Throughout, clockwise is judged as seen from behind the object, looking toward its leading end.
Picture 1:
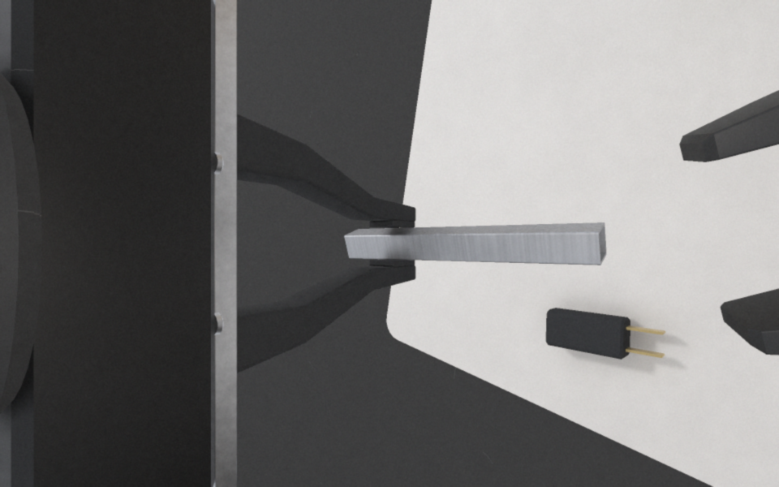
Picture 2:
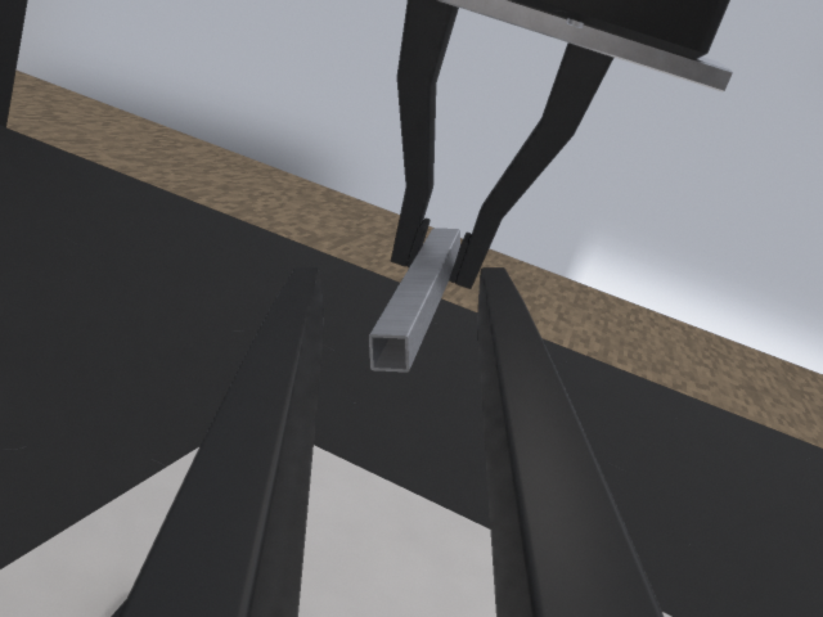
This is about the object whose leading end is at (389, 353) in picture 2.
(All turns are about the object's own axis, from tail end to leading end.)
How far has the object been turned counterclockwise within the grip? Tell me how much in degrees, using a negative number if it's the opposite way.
-18
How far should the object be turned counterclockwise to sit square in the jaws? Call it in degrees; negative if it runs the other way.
18
